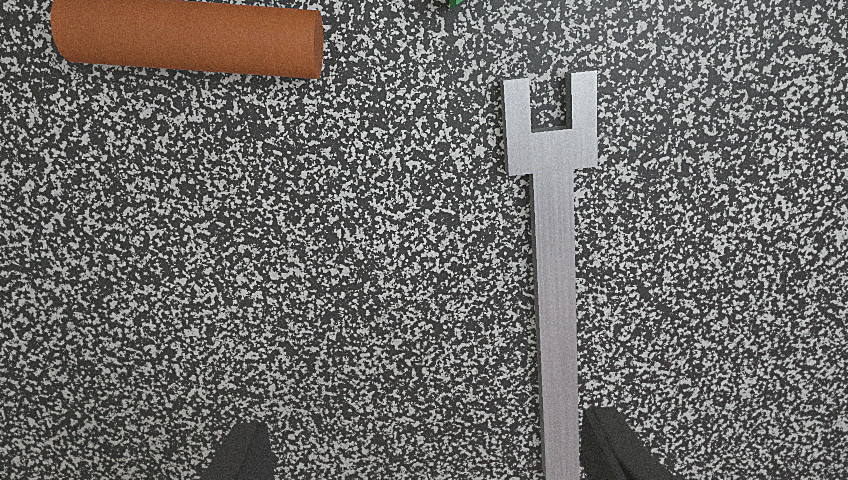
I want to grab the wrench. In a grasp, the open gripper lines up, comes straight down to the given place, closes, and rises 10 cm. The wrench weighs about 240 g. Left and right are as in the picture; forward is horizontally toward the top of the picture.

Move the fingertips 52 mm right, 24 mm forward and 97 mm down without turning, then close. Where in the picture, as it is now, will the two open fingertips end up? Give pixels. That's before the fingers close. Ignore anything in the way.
[445, 243] and [645, 234]

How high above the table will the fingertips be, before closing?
4 mm

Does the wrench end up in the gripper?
Yes.

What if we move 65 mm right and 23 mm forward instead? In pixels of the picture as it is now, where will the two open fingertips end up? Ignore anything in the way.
[517, 368] and [837, 354]

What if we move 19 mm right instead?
[343, 446] and [651, 432]

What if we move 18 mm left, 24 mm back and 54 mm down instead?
[260, 405] and [486, 395]

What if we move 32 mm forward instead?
[260, 340] and [591, 325]

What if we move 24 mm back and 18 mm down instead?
[291, 473] and [559, 461]

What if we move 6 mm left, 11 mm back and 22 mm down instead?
[271, 430] and [539, 418]

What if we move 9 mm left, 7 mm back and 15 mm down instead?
[253, 435] and [533, 422]
